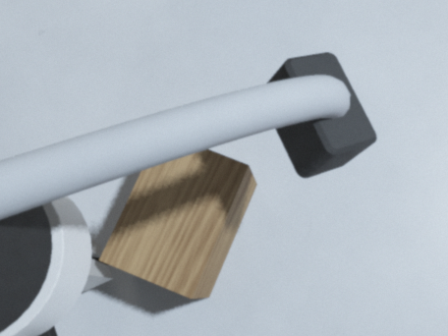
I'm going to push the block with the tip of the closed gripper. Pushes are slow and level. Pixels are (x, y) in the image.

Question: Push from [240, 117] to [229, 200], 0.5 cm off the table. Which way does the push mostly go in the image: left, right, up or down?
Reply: down

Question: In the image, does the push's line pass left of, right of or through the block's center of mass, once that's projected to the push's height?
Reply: Right of it

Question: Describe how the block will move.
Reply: It slides, and turns clockwise by about 25° (seen from above).
